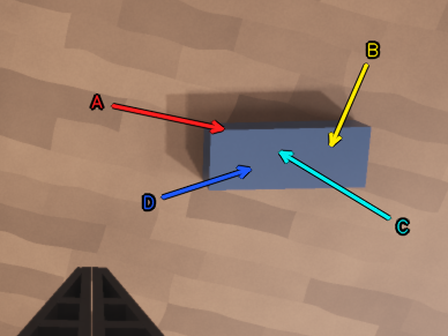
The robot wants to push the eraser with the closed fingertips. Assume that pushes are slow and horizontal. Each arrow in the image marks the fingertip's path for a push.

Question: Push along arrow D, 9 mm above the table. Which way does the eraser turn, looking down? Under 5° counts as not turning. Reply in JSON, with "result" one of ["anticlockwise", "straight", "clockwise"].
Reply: {"result": "straight"}
